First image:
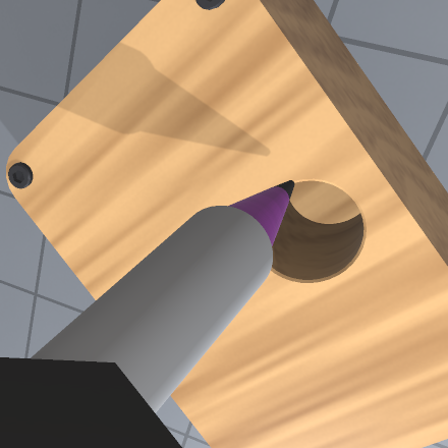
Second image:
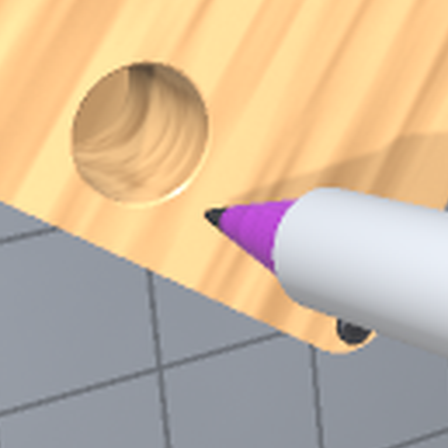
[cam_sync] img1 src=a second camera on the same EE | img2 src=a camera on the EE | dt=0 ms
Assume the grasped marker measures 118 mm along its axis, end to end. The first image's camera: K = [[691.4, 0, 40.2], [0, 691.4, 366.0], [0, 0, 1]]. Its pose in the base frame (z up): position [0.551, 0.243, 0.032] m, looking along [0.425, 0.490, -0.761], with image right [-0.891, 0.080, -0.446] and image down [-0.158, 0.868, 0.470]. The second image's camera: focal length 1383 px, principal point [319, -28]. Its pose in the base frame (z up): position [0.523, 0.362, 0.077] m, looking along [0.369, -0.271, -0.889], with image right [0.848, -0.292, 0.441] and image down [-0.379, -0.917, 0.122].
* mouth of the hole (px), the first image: [307, 232]
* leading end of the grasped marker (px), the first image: [290, 184]
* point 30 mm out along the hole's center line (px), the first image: [279, 290]
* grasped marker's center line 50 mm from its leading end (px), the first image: [171, 306]
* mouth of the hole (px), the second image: [143, 135]
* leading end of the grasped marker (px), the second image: [208, 214]
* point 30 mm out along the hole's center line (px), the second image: [221, 188]
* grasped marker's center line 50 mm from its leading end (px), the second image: [415, 274]
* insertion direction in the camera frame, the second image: [-0.44, -0.12, 0.89]
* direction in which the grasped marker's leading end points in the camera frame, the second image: [-0.54, 0.01, 0.84]
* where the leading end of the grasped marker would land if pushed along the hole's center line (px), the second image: [187, 198]
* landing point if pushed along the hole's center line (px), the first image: [298, 172]
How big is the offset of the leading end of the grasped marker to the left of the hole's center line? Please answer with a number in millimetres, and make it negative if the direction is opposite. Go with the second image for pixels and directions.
-6.7
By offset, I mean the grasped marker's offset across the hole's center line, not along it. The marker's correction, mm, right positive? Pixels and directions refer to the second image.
-6.7 mm
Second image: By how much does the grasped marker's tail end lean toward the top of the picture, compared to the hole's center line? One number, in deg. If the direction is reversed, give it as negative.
7
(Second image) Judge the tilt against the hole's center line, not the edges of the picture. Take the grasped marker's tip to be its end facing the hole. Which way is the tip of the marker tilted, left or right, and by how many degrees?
Left, 7 degrees
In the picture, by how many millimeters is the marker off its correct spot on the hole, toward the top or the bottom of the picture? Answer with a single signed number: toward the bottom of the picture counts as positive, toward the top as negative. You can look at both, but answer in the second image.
+10.5 mm
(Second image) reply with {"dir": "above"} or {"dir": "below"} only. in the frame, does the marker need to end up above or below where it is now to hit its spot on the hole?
{"dir": "above"}
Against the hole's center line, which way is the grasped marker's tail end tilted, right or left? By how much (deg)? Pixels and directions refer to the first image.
left, 6°
